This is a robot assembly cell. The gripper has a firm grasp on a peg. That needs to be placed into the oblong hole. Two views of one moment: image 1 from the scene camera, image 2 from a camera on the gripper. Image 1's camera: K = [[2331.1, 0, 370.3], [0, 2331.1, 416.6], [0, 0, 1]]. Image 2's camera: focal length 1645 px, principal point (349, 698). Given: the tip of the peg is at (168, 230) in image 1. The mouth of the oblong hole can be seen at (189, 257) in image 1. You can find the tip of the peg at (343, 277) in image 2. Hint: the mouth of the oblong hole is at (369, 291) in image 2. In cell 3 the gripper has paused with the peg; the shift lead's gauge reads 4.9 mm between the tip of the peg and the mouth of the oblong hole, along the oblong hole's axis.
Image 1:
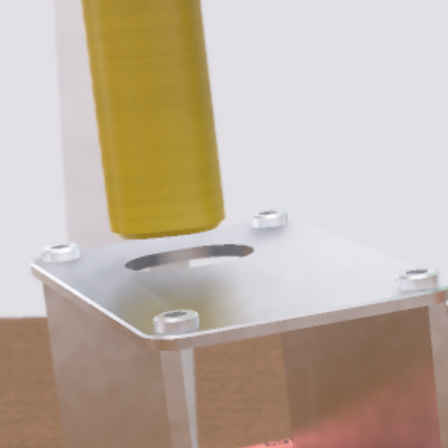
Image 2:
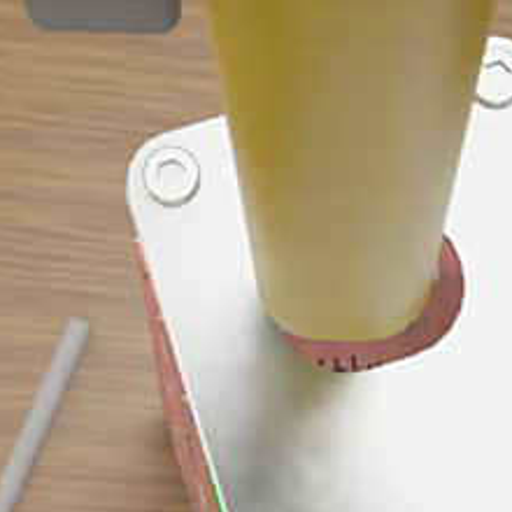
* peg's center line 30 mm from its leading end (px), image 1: (146, 50)
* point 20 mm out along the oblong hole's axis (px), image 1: (175, 139)
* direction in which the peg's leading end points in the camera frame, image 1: [0.10, 0.96, 0.26]
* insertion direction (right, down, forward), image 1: [0.10, 0.96, 0.26]
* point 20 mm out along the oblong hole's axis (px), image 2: (373, 242)
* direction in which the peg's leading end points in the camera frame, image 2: [-0.01, 0.00, 1.00]
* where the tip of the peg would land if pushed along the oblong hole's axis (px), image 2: (343, 288)
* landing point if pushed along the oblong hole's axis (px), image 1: (172, 259)

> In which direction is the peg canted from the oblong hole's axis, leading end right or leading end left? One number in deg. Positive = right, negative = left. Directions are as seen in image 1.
0

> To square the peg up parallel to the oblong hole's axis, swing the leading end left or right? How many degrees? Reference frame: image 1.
0 deg

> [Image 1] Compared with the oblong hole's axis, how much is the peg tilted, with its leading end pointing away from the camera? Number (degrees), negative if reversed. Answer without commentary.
0

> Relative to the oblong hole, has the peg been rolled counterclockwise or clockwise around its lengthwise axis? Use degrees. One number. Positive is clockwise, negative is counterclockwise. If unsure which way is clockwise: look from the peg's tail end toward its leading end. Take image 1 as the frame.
18
